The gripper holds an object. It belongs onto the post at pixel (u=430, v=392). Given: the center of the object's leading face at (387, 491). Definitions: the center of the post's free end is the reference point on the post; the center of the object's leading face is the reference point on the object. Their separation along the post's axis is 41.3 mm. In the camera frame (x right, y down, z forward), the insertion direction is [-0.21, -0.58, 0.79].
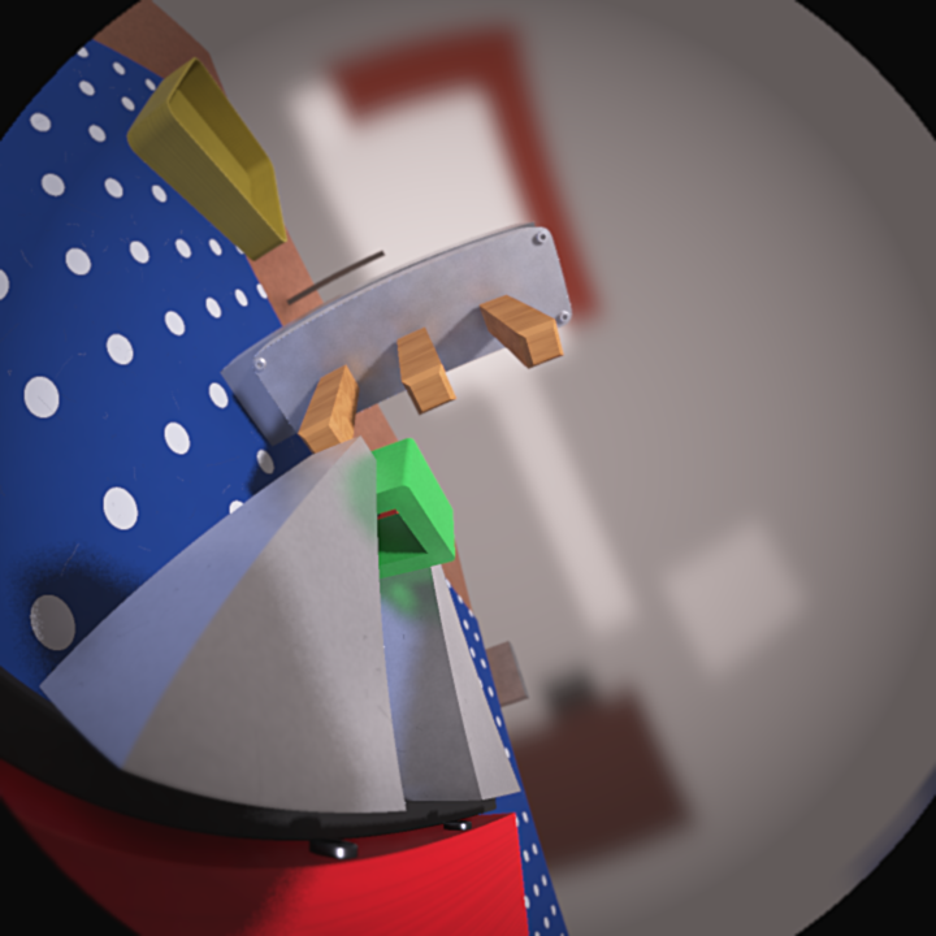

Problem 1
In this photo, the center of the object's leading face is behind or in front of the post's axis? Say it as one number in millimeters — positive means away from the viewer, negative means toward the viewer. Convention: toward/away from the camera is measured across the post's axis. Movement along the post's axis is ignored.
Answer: +6.4
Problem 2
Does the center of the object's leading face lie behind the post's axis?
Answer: Yes
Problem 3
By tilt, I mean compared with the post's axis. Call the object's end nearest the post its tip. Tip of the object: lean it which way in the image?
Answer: Left
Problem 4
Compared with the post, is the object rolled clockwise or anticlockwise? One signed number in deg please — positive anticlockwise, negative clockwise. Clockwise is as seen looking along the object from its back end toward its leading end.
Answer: 0
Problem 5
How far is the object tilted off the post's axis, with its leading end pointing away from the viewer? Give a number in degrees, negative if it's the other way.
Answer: -2
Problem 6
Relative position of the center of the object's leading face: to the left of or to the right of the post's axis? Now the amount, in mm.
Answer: Left, 16.6 mm
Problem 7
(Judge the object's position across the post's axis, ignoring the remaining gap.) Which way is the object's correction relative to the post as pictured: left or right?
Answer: Right
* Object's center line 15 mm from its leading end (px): (381, 537)
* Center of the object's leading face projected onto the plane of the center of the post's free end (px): (385, 416)
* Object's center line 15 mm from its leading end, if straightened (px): (390, 535)
